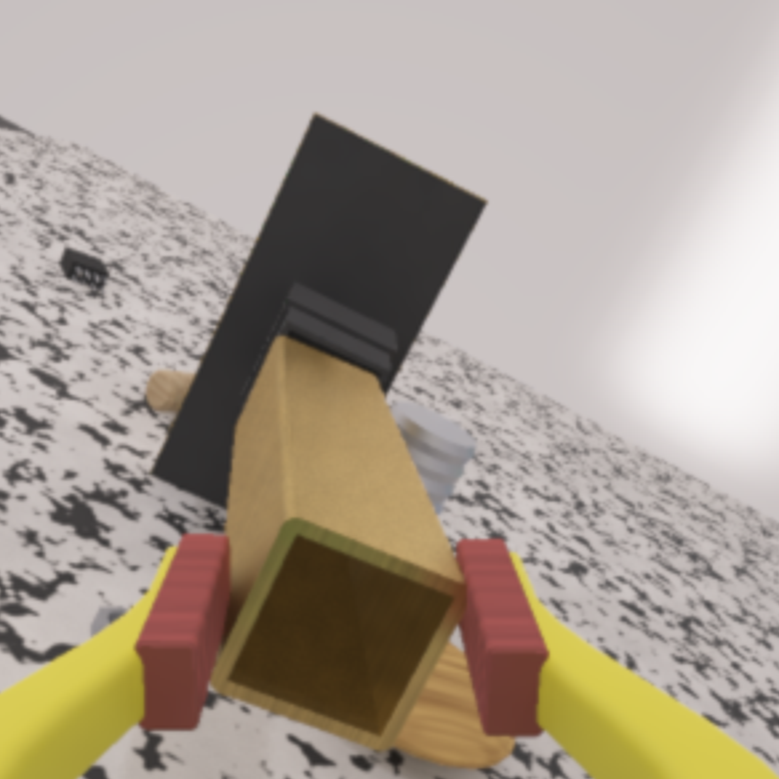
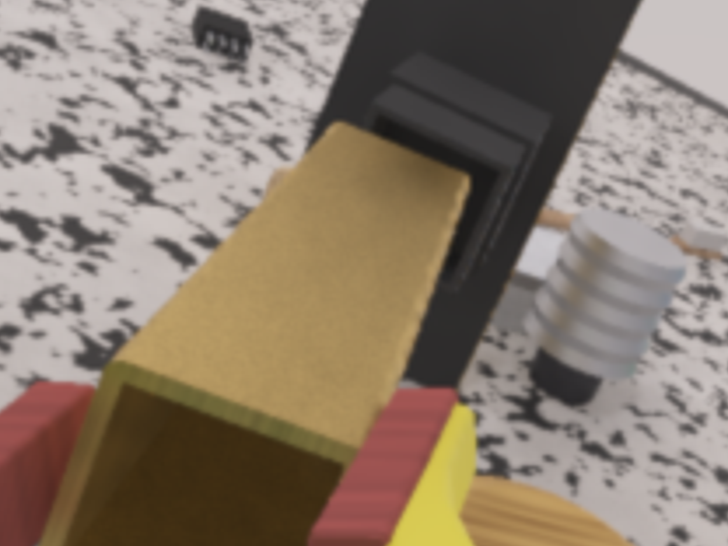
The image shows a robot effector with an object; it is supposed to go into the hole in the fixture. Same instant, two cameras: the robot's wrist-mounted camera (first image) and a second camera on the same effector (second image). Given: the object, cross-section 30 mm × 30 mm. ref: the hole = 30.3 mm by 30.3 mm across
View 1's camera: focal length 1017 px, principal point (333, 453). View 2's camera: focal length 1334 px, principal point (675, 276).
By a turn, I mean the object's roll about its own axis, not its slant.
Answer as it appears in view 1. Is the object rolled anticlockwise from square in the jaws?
no
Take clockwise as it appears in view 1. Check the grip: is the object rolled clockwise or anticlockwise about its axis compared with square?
clockwise
